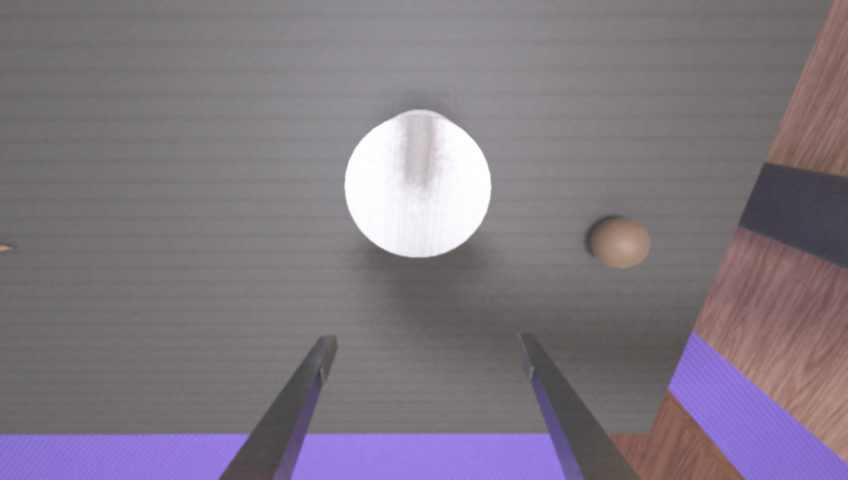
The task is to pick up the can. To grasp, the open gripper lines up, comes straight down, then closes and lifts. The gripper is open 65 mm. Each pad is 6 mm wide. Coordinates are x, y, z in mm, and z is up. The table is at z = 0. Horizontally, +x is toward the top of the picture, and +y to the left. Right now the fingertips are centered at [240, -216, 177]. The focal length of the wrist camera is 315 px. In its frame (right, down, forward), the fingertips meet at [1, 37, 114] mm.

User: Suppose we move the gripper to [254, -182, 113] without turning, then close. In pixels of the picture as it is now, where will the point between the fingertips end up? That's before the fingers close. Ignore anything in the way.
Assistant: [362, 236]

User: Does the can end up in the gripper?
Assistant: No.

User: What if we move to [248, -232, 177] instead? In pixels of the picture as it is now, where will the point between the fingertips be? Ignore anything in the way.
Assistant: [472, 323]

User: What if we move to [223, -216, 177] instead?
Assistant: [427, 374]

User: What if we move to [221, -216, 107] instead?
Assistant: [425, 283]
